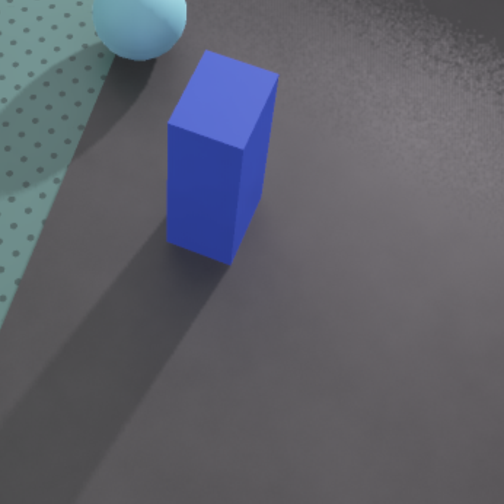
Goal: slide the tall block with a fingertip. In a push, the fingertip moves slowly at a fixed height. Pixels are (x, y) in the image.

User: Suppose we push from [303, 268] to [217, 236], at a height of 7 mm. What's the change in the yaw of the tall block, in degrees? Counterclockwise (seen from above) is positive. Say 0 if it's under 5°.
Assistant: -17
